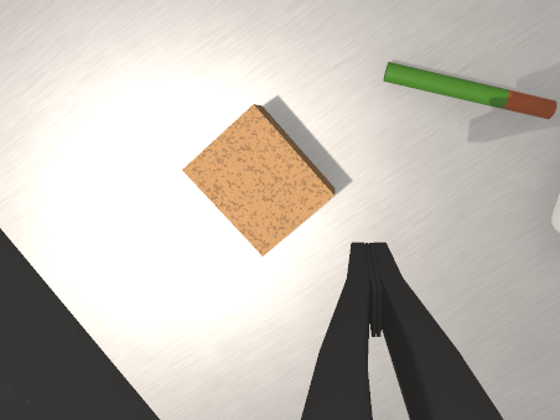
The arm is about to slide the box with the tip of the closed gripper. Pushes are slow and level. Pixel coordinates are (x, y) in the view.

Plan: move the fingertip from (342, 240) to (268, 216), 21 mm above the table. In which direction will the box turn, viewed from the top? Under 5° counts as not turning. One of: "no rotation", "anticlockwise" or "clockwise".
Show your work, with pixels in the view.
In the view, it goes mostly left.
The center of mass is at (262, 179).
The push's line passes below the center of mass.
Pushing left, below the center of mass, turns it clockwise.
Answer: clockwise
